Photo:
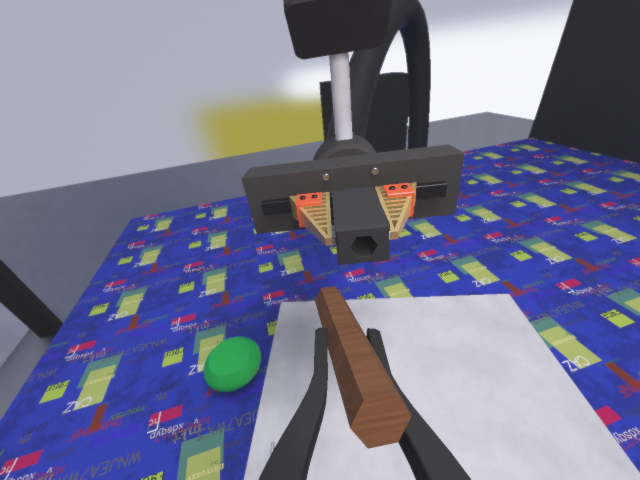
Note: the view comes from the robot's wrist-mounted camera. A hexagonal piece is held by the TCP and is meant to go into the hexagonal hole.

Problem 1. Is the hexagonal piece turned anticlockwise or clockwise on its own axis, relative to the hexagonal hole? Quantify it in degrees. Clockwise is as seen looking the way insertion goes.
1.8 degrees clockwise

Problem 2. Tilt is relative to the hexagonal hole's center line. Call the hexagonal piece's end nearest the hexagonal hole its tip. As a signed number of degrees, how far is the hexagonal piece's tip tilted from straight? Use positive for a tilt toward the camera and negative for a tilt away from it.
-21.4°

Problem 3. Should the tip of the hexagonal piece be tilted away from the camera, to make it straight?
No

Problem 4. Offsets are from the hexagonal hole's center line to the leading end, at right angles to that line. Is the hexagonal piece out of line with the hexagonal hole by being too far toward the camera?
No

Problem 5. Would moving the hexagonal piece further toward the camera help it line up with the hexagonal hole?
Yes

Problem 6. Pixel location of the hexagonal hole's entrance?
[364, 246]

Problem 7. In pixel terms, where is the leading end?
[329, 299]

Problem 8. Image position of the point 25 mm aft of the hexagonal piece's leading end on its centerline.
[340, 324]

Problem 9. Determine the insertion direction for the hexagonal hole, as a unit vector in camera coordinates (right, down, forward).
[0.01, -0.52, 0.85]

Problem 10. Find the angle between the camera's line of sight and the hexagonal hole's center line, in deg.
34.0

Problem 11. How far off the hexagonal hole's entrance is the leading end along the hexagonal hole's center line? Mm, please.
29 mm

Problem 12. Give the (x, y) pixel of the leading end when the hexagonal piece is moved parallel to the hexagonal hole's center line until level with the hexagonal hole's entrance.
[328, 260]

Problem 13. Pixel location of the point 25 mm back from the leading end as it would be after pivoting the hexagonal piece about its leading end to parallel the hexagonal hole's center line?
[330, 346]

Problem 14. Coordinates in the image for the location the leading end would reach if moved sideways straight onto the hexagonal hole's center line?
[372, 283]

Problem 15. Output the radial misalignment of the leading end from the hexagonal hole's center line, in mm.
21
